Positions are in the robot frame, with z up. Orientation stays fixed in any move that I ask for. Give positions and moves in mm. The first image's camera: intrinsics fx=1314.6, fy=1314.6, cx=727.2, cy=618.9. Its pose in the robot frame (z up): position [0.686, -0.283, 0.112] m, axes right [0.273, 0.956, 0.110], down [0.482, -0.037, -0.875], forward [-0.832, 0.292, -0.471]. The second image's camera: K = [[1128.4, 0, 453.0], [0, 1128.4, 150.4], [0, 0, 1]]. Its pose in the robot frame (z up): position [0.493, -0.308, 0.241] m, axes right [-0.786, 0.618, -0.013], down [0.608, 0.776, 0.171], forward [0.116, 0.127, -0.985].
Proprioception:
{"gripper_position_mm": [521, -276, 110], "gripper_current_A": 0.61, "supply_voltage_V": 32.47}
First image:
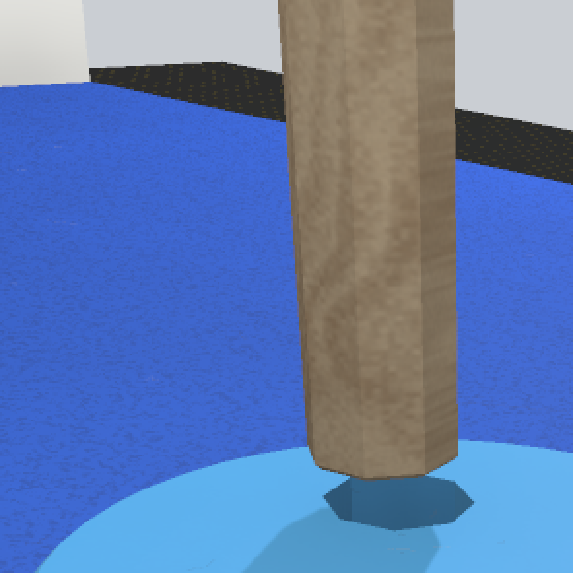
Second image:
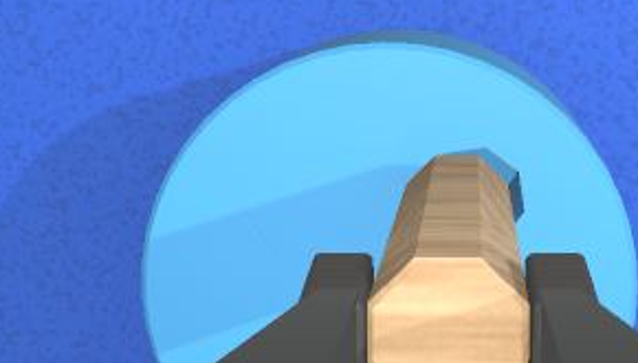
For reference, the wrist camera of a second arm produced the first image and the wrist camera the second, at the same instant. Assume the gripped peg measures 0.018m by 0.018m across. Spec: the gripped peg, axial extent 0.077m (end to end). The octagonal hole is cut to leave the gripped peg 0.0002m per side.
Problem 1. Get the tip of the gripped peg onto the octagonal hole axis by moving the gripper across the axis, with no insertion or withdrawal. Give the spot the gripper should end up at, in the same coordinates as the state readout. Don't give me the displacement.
[519, -274, 110]
